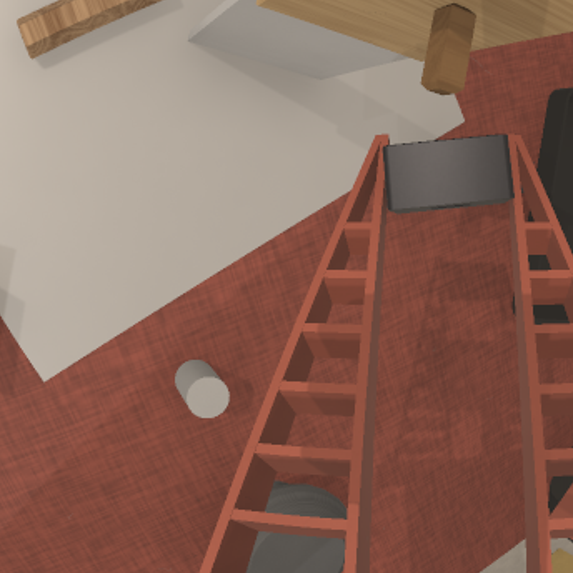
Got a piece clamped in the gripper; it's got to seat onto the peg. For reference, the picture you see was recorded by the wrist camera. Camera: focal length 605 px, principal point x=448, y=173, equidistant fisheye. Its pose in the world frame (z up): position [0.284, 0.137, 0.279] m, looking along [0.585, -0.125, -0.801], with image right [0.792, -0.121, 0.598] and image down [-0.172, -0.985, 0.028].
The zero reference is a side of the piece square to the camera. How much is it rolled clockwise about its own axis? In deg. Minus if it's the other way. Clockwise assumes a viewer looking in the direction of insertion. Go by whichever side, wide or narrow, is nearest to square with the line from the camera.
+1
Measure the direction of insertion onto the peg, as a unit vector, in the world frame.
[0.36, 0.93, 0.00]
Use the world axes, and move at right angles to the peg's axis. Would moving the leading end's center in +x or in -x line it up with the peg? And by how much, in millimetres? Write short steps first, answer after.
Move right ≈ -3.5 mm, along [0.76, -0.29, 0.57]
Move away from the camera ≈ 4.7 mm, along [0.54, -0.21, -0.82]
x: -3.5 × 0.76 + 4.7 × 0.54 = -0.1 mm
Final answer: -x, 0.1 mm
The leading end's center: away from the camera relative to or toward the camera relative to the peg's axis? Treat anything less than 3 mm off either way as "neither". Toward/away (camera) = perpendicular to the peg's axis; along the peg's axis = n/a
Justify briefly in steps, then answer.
Leading end at x=445, y=148, peg at x=441, y=92
Gap along the axis ≈ 14.9 mm
Pushed straight on, it lands at x=455, y=90
Its miss has a component of 4.1 px toward the camera
Scale that way ≈ 0.87 px/mm
Offset = 4.1 / 0.87 = 4.7 mm
Final answer: toward
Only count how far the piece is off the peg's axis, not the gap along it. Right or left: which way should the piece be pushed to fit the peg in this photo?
It should be pushed to the left.
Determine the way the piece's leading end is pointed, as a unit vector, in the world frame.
[0.15, 0.98, -0.16]
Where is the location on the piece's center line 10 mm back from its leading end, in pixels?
x=449, y=187
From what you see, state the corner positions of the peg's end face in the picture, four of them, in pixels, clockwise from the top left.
x=427, y=90, x=439, y=88, x=454, y=94, x=442, y=95
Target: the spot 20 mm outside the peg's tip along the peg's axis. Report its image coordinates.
x=427, y=167
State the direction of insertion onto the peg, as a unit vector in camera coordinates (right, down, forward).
[0.17, -0.98, 0.09]
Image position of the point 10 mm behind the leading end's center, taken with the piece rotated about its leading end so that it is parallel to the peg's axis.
x=438, y=187
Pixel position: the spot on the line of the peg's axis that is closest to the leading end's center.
x=431, y=147
